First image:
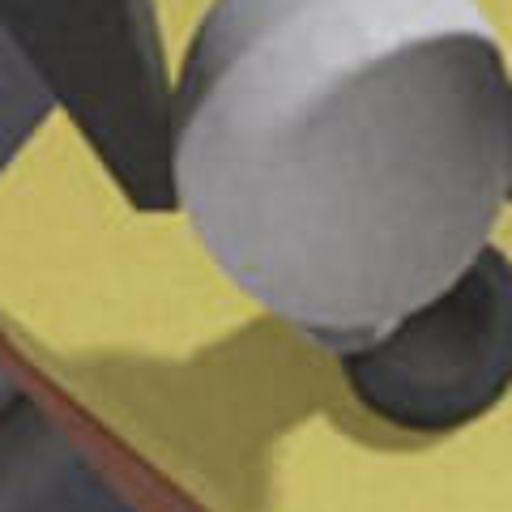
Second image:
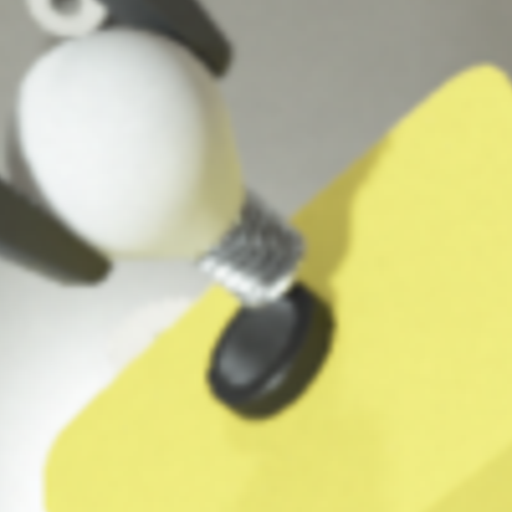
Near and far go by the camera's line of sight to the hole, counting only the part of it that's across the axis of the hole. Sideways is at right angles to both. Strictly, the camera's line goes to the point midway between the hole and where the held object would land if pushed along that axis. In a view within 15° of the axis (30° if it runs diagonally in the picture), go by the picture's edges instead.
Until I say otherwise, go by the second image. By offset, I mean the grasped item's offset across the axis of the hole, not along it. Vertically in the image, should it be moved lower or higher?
Lower
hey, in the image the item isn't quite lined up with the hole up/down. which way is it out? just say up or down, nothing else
up
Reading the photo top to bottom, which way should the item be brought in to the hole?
Toward the bottom
